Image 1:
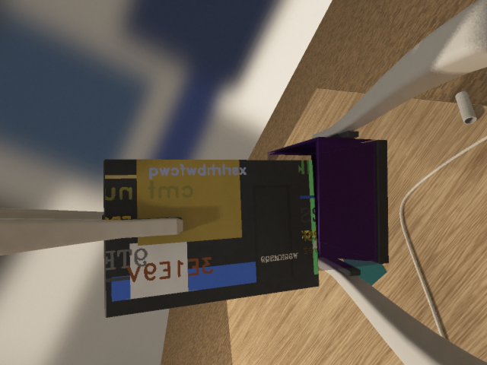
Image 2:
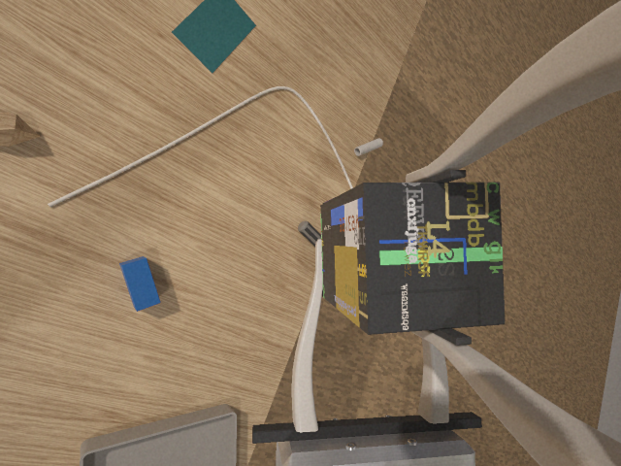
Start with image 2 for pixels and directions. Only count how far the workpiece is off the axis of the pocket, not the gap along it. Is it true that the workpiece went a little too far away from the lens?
No
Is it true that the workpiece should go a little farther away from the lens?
Yes
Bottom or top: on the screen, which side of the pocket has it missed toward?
bottom
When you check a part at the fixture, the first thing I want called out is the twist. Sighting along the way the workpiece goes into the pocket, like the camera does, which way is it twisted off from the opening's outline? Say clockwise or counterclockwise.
counterclockwise
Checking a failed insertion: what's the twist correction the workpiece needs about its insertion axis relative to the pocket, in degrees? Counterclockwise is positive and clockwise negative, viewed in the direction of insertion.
-3°
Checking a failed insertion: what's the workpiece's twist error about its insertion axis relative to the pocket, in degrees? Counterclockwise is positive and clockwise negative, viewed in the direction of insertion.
3°
